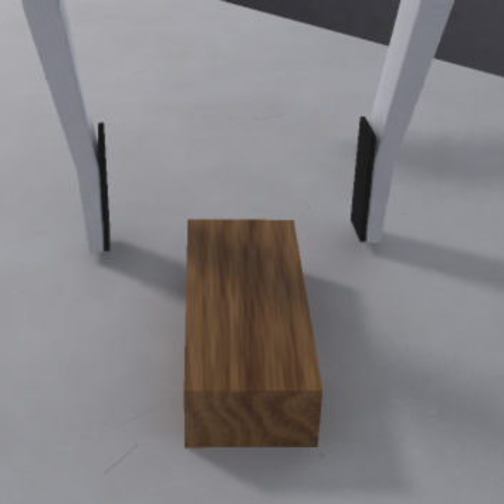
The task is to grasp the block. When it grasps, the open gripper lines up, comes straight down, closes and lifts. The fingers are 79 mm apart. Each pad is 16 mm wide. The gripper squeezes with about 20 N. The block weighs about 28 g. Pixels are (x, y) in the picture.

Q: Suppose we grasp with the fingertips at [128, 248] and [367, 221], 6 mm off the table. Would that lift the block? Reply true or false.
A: false
